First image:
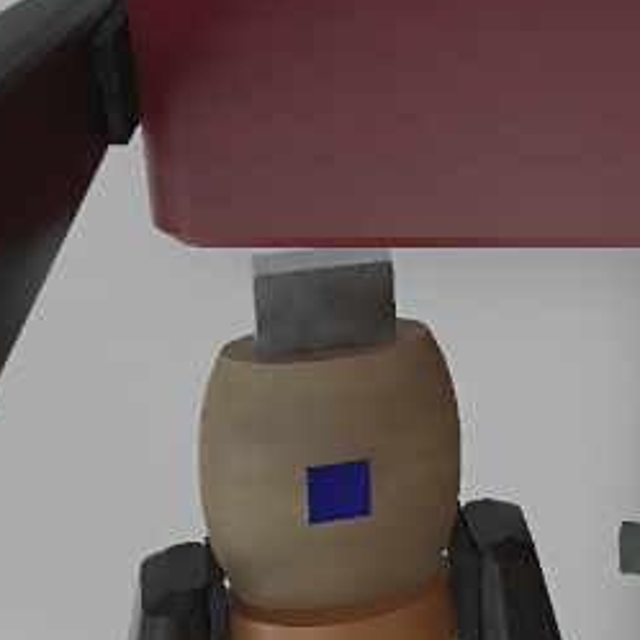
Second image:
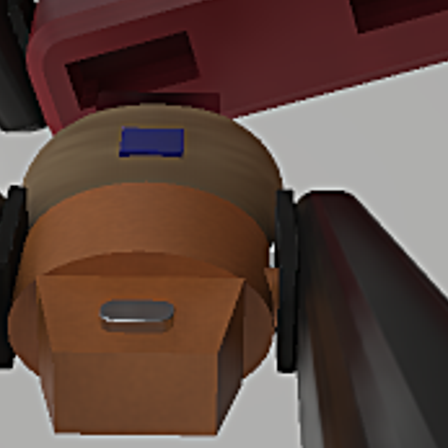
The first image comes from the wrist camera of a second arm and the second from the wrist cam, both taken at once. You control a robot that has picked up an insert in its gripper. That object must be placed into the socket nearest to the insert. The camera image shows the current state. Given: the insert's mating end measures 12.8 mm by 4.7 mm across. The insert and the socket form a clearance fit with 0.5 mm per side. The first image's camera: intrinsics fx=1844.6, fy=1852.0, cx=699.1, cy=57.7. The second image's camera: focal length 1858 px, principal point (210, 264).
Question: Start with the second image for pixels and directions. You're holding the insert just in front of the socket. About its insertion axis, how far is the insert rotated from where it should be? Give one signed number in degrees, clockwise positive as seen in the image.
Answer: +17°

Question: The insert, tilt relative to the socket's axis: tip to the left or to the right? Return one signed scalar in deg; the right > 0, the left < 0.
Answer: 1

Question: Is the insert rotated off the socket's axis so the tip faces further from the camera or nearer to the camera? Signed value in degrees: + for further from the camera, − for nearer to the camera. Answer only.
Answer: 1

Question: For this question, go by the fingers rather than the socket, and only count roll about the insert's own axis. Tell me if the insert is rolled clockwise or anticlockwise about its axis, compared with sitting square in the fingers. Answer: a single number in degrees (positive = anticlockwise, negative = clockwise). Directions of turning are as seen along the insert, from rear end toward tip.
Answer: 0

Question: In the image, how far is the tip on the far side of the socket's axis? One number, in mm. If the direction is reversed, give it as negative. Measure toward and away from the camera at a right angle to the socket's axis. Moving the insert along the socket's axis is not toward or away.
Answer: 2.4

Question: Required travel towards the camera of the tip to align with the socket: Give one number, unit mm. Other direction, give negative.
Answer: 2.4
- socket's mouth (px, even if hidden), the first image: (286, 220)
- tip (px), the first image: (321, 257)
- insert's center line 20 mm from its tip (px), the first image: (331, 446)
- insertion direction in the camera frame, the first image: [0.00, -0.94, -0.34]
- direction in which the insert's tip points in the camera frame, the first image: [0.01, -0.95, -0.32]
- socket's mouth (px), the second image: (132, 70)
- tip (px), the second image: (159, 112)
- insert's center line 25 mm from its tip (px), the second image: (151, 209)
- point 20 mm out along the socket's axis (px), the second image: (128, 144)
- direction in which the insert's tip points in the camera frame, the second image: [0.01, -0.44, 0.90]
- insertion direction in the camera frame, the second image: [-0.01, -0.46, 0.89]
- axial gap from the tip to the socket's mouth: 5.4 mm
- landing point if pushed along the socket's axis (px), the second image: (160, 93)
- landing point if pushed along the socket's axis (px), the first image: (317, 205)
